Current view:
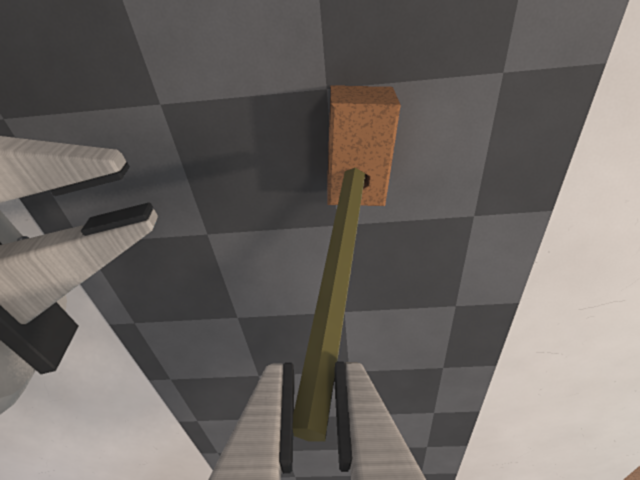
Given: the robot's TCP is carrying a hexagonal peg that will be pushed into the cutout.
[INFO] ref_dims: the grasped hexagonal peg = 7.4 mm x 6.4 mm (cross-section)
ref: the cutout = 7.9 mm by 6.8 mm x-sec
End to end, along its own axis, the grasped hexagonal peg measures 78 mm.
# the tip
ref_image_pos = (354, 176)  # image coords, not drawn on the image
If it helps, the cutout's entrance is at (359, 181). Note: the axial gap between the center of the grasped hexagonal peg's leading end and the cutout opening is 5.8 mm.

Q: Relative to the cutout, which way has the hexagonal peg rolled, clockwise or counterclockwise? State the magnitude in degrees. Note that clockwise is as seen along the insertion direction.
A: 0°
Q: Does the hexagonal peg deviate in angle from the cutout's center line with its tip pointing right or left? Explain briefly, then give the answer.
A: Tip at (354, 176)
50 mm back along its center line: (331, 305)
If it were straight, that would be at (368, 291)
The difference has a component of 39.3 px left
At about 4.41 px/mm, that's 39.3 / 4.41 = 8.9 mm
Its tail end leans asin(8.9 / 50) = 10° that way, so its tip points right
Final answer: right
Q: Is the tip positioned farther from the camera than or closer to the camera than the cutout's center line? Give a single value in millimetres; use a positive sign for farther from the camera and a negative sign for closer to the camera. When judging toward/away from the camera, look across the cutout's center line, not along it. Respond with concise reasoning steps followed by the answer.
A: Tip at (354, 176), cutout at (359, 181)
Gap along the axis ≈ 5.8 mm
Pushed straight in, it lands at (353, 168)
Its miss has a component of 13.9 px closer to the camera
Scale that way ≈ 2.59 px/mm
Offset = 13.9 / 2.59 = 5.4 mm
Final answer: -5.4
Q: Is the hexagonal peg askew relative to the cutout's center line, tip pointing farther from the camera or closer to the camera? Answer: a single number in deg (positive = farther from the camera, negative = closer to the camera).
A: -5
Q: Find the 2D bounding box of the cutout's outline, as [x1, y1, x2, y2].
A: [349, 171, 370, 190]
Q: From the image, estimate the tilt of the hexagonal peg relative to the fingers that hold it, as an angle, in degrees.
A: 11
